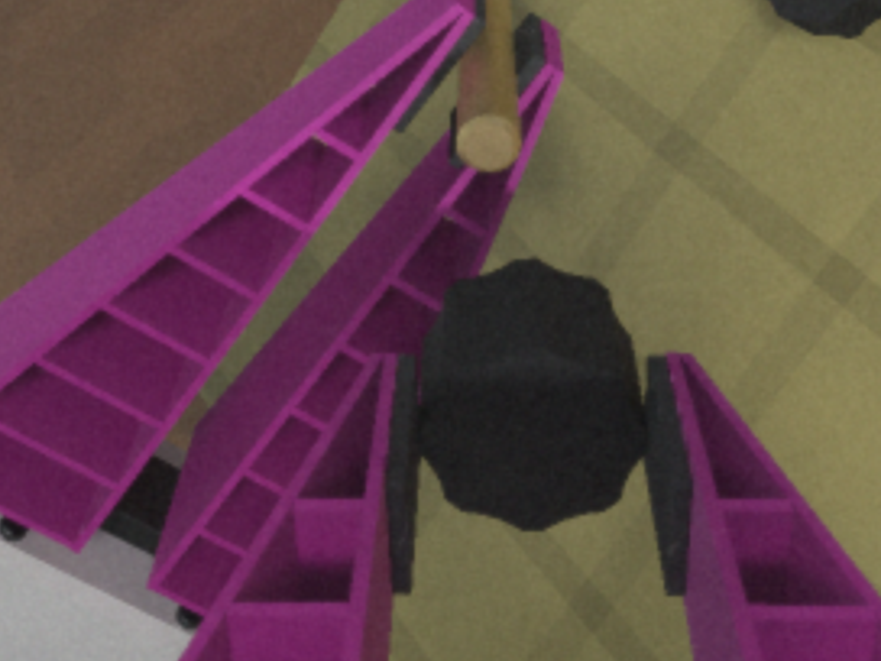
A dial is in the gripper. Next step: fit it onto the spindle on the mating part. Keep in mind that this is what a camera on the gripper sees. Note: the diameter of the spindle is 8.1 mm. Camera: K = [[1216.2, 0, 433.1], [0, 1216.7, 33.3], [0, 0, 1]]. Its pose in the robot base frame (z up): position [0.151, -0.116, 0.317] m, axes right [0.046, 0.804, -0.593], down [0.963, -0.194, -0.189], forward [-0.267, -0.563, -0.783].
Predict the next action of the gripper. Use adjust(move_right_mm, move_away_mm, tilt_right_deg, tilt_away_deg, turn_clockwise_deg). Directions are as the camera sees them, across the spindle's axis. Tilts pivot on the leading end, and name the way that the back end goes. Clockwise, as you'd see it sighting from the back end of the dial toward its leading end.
adjust(-3.7, -30.0, 0, 0, 0)
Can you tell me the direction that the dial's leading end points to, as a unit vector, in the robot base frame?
[-0.62, -0.41, -0.67]
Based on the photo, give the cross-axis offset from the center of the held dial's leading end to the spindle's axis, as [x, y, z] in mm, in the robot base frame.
[-23.4, 7.3, 17.6]
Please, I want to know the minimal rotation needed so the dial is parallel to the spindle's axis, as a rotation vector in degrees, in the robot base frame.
[0, 0, 0]
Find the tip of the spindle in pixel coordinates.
(488, 147)
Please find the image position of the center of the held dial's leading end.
(527, 344)
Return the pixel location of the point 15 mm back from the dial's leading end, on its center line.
(531, 421)
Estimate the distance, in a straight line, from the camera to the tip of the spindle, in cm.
15.3 cm
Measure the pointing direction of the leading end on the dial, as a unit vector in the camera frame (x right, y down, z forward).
[0.04, -0.39, 0.92]
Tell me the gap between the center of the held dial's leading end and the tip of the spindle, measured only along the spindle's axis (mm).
1 mm
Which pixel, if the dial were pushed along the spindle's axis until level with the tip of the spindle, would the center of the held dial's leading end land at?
(526, 341)
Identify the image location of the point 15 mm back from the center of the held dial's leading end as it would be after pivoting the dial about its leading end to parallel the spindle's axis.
(532, 421)
